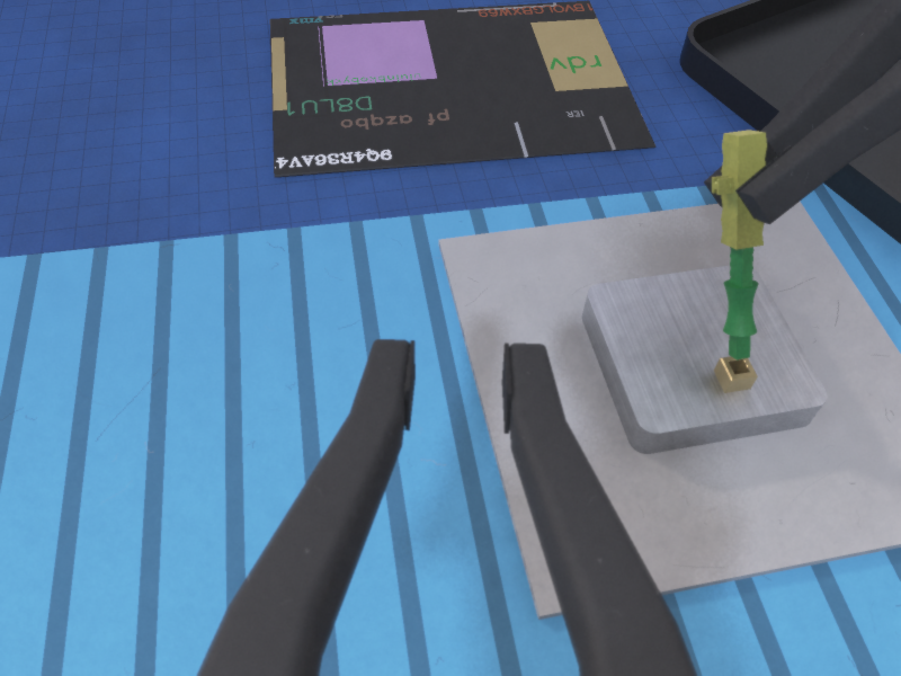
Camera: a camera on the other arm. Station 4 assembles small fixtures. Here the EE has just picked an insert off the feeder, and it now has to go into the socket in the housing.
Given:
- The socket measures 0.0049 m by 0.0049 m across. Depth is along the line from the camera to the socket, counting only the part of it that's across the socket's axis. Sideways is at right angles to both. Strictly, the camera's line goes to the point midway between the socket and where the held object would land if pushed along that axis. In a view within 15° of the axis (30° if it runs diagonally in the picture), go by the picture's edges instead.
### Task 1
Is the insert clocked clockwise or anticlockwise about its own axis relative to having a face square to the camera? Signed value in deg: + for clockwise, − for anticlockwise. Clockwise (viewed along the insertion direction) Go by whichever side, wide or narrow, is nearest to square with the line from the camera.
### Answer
-29
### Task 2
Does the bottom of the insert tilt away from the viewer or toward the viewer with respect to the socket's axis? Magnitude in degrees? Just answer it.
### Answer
25 degrees toward
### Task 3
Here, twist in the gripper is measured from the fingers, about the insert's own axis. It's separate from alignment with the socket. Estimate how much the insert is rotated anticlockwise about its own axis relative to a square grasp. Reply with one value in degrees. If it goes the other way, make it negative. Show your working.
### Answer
Across its bottom, its midline runs from (732, 357) to (746, 355)
Square in the fingers, that would run from (732, 357) to (746, 355)
So it's rolled about 0°
Final answer: 0
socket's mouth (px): (739, 366)
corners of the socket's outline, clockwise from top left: (728, 361), (743, 358), (749, 371), (735, 374)
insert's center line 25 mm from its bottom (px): (741, 276)
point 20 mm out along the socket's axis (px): (761, 326)
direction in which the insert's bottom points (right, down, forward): [0.10, 0.93, 0.34]
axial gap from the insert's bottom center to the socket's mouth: 4.4 mm
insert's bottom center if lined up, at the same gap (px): (743, 358)
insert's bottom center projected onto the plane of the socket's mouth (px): (734, 364)
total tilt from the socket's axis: 34 degrees
